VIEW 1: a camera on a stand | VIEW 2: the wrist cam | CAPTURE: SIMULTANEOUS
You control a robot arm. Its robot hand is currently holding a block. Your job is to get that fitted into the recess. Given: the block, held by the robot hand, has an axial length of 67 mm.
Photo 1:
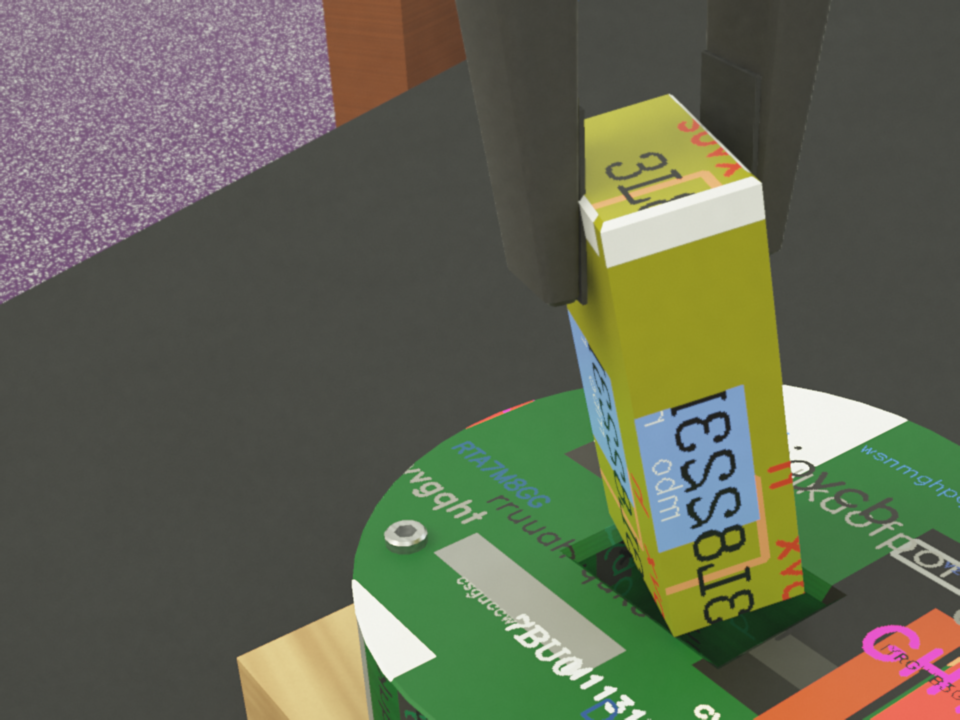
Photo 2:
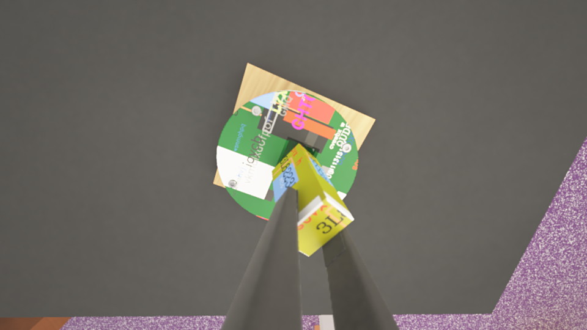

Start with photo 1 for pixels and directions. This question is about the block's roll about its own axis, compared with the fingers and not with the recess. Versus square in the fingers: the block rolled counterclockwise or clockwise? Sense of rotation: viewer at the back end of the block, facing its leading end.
Clockwise

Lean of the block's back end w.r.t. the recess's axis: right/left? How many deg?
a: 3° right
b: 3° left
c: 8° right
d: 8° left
d

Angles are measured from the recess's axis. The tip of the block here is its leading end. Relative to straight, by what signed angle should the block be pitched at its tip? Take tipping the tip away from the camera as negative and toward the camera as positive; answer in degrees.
+7°

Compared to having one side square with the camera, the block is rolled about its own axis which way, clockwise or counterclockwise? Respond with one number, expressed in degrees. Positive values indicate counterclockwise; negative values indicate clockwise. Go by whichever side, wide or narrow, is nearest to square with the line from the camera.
15

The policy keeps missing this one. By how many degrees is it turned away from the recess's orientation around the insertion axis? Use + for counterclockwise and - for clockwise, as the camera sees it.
-22°

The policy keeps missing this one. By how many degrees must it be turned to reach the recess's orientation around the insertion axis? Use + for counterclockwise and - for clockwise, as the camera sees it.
22°

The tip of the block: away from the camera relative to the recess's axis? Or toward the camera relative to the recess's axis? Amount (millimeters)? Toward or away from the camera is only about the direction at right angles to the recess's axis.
0.5 mm away

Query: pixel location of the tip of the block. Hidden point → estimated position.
(702, 554)

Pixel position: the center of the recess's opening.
(698, 572)

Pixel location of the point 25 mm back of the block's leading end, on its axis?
(681, 422)

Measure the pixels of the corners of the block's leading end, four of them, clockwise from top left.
(616, 518), (723, 482), (797, 595), (678, 635)

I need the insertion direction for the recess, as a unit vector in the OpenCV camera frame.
[0.06, 0.88, 0.47]

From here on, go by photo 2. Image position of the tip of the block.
(294, 164)

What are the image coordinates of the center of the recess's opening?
(295, 163)

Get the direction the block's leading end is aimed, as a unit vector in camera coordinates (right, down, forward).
[-0.15, -0.44, 0.89]

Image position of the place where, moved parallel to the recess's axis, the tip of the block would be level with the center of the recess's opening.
(294, 163)

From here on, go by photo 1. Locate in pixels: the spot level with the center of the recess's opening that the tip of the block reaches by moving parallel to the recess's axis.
(701, 570)

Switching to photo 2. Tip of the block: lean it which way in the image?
Right

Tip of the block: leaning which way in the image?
Left
